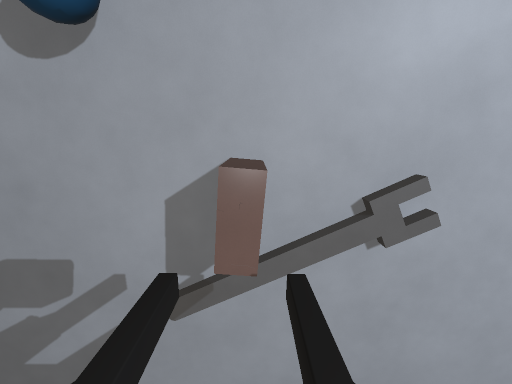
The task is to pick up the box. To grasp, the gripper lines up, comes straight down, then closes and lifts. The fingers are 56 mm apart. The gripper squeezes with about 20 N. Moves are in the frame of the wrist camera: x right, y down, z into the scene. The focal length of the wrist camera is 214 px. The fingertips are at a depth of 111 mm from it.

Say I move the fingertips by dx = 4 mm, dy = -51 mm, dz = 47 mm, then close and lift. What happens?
It's held firmly, and lifts cleanly.

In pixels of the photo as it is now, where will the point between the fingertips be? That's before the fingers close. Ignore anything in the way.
(245, 188)

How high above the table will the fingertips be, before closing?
23 mm
